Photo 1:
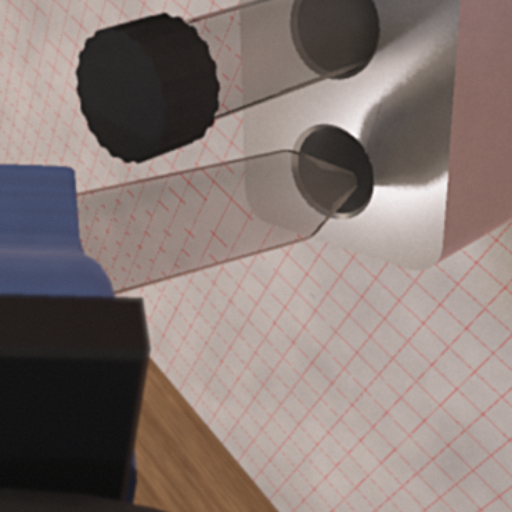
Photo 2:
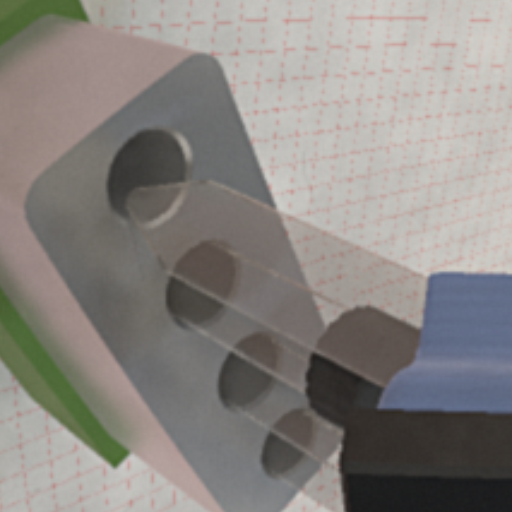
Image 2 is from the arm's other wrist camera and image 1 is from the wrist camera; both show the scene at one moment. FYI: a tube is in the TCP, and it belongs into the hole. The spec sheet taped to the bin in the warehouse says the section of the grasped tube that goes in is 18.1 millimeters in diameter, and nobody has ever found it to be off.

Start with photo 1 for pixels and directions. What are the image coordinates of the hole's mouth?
(331, 172)

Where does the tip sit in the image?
(348, 181)

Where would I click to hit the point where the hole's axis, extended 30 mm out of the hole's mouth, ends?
(229, 218)

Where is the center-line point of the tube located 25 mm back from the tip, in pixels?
(256, 204)

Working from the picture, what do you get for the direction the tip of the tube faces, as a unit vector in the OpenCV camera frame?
[0.86, -0.20, 0.47]

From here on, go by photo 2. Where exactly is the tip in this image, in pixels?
(135, 199)

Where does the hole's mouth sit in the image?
(150, 178)

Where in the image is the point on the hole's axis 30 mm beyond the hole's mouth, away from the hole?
(250, 223)

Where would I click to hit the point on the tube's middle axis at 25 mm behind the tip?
(228, 245)

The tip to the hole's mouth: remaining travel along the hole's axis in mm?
2.2 mm

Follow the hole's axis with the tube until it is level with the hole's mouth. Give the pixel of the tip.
(128, 196)

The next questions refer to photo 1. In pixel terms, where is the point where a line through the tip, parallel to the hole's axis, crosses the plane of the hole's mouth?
(354, 178)

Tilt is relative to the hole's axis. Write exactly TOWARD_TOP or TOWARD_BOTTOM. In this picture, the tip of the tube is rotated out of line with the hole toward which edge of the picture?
TOWARD_BOTTOM

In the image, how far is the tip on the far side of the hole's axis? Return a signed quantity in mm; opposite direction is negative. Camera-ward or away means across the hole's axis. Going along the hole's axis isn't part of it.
-4.8

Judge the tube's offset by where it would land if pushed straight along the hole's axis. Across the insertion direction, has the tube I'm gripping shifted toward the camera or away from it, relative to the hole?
It has shifted toward the camera.

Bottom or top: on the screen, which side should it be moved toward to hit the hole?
top

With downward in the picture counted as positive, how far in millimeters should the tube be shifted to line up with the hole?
-3.2 mm

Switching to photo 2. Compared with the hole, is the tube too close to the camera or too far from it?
Too close

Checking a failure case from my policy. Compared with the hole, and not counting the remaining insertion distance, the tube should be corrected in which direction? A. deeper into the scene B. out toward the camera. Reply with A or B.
A
